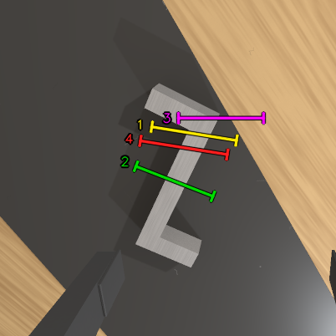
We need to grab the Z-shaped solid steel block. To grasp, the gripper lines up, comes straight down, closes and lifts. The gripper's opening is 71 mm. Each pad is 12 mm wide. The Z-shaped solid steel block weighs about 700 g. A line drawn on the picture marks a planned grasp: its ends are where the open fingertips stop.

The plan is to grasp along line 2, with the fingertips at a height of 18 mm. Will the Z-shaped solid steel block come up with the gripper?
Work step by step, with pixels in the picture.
Open fingertips: (135, 166) and (212, 196)
Way in: clear.
The fingers overlap it by 6 mm from their tips.
Width at the pads: 17 mm
Once gripped, the pads press on it head-on.
Weight: about 700 g
Center of mass: (176, 181), 2 mm horizontally from the middle of where it's gripped
The pads can hold that.
Answer: Yes.
